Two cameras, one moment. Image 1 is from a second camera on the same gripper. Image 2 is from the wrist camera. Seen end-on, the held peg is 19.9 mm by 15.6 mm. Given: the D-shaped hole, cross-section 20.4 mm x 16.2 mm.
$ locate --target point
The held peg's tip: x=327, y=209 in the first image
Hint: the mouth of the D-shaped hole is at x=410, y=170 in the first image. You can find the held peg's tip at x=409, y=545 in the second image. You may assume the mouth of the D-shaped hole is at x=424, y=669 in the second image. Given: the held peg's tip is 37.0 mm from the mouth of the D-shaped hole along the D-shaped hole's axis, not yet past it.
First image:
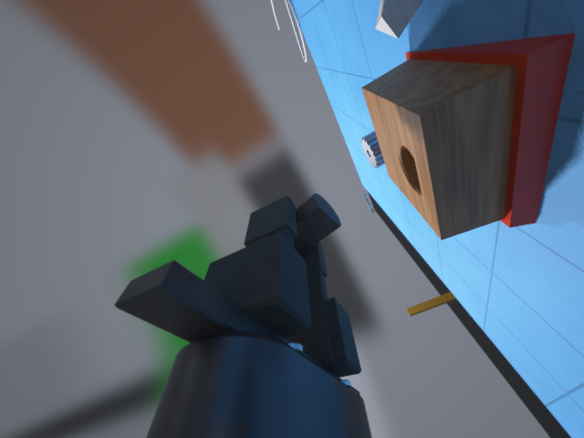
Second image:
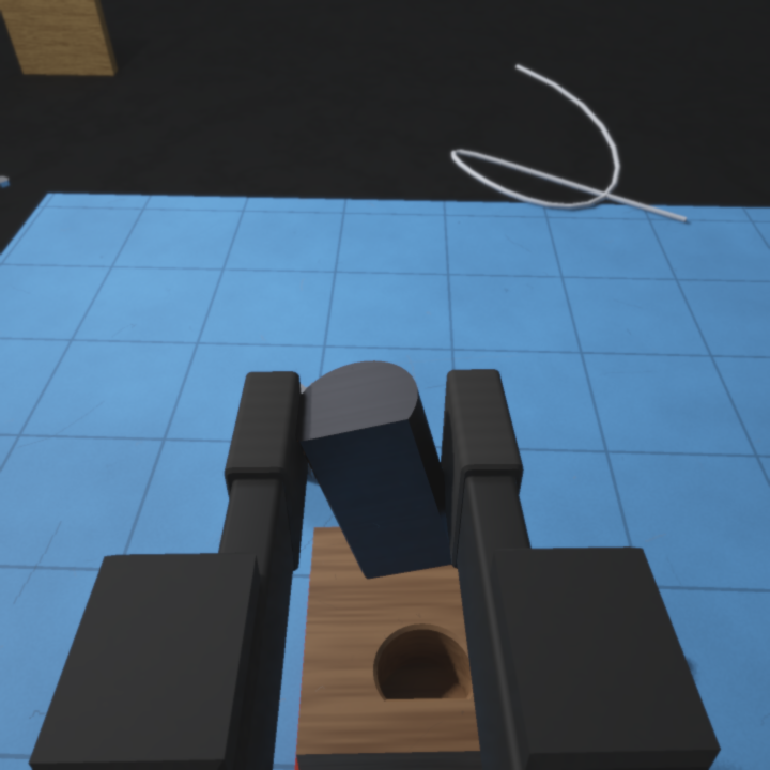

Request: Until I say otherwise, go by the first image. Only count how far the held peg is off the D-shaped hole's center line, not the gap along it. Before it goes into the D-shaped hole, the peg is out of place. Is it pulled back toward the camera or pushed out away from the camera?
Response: Pushed out
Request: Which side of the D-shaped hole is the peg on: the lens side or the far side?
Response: the far side
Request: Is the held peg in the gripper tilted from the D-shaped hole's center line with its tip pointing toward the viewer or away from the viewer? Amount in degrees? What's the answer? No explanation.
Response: 7 degrees toward
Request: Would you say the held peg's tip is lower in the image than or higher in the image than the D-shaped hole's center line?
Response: lower
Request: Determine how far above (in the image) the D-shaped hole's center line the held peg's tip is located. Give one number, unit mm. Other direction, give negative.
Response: -1.0
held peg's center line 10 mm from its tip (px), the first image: x=312, y=221
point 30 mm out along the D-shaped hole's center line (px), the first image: x=339, y=201
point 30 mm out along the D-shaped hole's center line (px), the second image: x=430, y=584
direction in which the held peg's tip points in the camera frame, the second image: [0.25, 0.73, 0.63]
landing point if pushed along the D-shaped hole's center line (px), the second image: x=405, y=654
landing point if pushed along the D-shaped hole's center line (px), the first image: x=408, y=173
